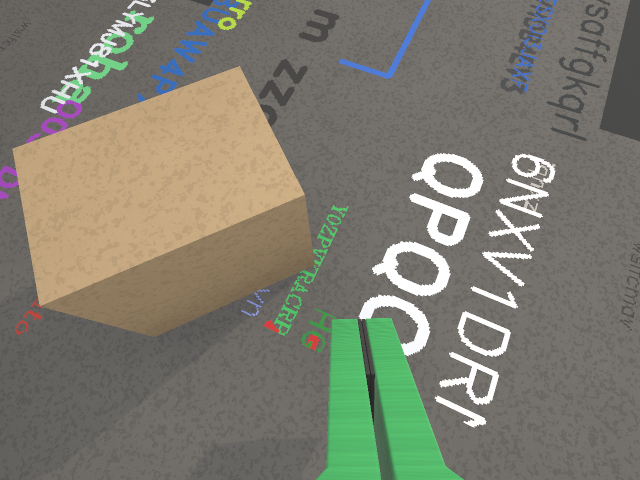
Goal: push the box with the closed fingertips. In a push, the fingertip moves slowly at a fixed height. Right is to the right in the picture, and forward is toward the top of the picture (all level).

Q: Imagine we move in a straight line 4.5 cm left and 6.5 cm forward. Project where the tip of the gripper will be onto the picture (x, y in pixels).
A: (243, 180)

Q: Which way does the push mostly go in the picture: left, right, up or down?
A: up

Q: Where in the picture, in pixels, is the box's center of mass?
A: (192, 217)

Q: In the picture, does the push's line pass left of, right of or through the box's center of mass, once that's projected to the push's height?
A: Right of it

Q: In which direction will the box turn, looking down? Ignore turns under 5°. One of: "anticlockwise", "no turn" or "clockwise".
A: anticlockwise
